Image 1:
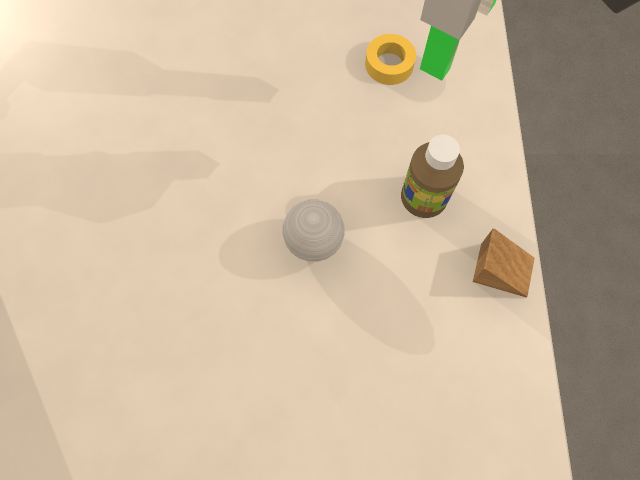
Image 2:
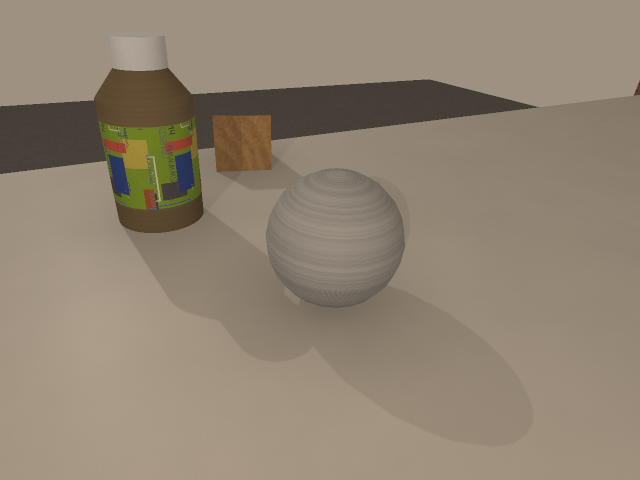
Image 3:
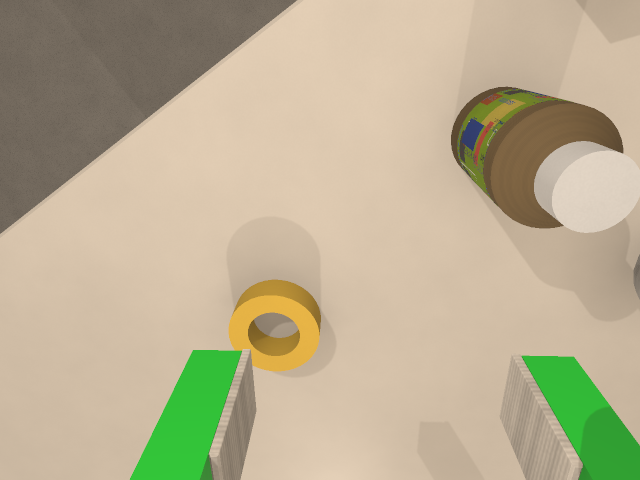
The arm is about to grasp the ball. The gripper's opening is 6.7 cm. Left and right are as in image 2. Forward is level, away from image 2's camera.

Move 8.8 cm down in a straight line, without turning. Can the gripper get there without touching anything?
Yes
